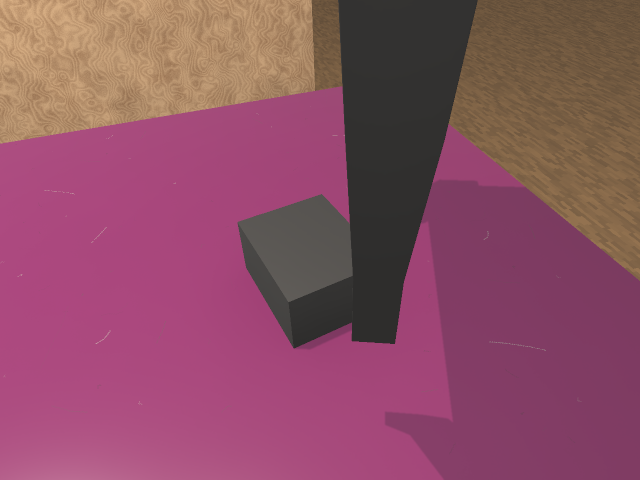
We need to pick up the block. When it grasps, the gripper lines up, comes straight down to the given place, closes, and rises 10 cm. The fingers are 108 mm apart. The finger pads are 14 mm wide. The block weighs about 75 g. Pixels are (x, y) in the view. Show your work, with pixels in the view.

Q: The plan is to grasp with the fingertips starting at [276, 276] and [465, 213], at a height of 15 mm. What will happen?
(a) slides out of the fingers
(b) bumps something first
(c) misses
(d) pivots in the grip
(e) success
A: Way in: a finger hits the block at [268, 264].
Answer: b
